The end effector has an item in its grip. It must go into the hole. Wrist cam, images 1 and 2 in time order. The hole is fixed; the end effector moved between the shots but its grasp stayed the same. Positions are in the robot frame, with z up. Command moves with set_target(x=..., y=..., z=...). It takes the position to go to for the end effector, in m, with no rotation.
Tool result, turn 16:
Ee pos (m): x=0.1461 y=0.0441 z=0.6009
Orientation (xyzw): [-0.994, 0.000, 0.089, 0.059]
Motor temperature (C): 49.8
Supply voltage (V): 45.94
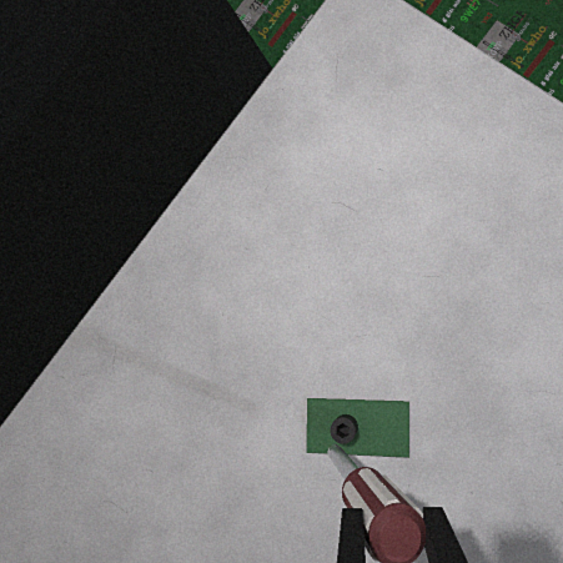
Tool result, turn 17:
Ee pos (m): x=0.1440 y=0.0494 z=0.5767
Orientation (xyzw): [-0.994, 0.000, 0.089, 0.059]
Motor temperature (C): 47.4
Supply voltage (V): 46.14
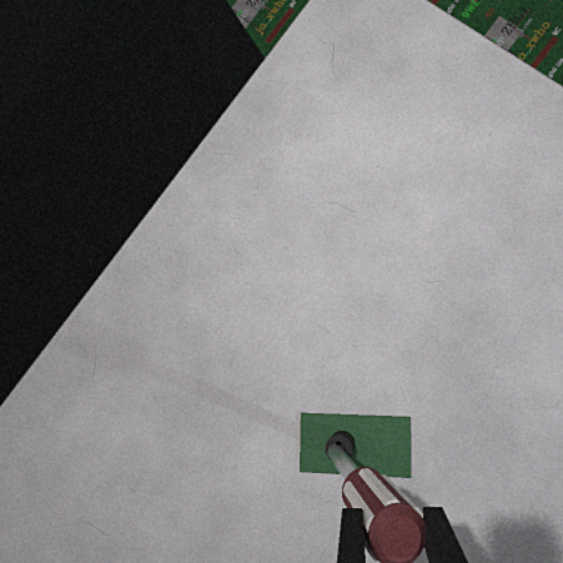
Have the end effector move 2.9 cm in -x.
set_target(x=0.1150, y=0.0494, z=0.5767)
